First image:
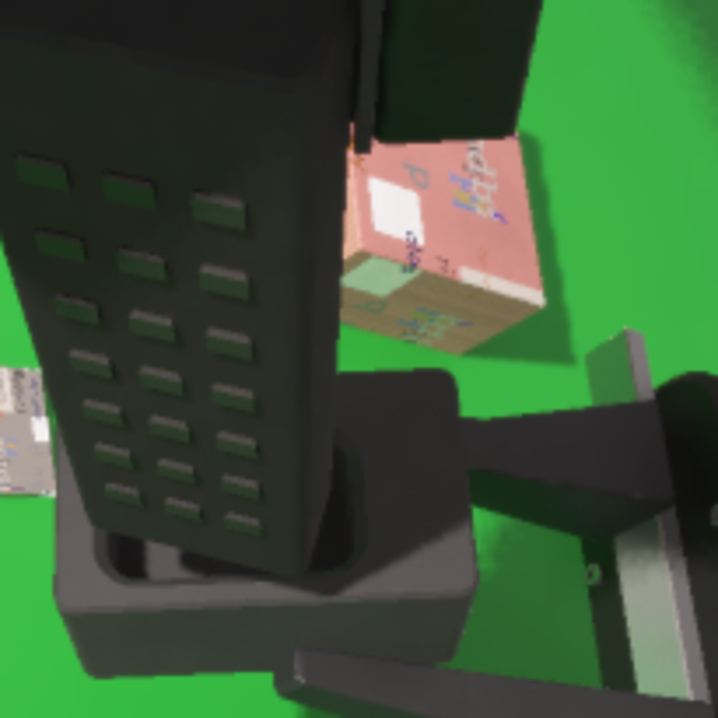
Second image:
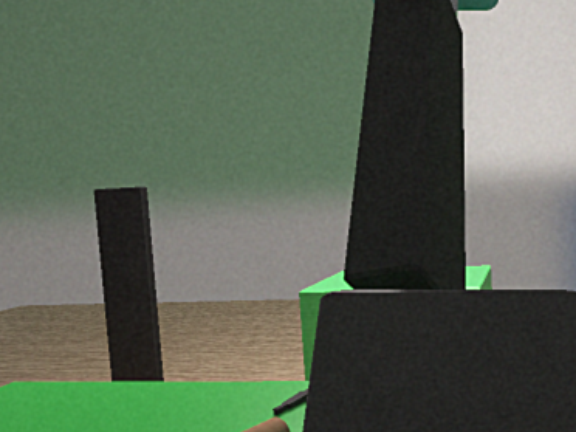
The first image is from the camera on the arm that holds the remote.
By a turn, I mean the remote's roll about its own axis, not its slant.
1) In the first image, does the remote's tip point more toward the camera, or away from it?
Away
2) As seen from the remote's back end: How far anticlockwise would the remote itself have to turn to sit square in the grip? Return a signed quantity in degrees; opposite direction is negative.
18.0
